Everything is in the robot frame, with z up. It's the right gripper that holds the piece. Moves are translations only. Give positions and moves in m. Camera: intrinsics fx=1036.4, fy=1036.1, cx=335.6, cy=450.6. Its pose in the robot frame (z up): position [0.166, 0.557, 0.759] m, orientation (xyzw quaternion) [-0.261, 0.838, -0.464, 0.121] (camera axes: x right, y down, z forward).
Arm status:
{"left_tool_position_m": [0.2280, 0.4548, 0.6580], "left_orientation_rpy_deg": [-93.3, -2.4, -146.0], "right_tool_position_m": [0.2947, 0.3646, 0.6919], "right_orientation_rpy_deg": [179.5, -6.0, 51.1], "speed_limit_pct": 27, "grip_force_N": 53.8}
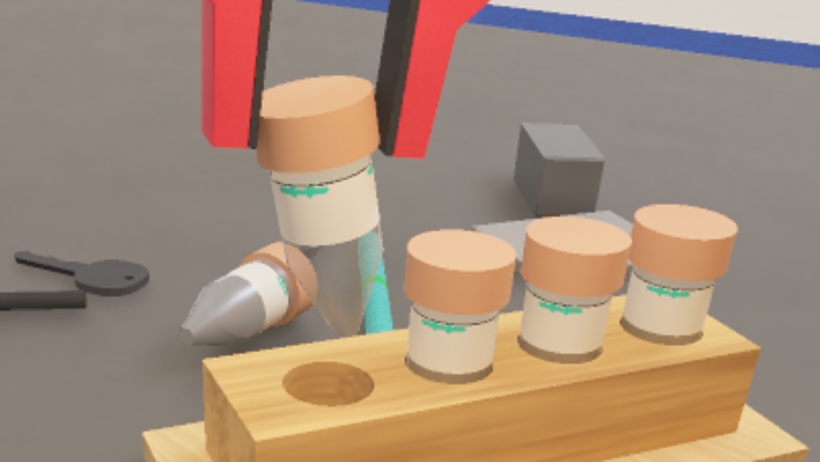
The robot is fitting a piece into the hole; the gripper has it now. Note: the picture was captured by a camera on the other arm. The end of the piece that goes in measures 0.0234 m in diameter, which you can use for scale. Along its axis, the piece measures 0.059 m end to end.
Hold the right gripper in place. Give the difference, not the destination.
[0.0000, 0.0000, 0.0000]
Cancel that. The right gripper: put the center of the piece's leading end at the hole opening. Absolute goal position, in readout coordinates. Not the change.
[0.3004, 0.3634, 0.6748]
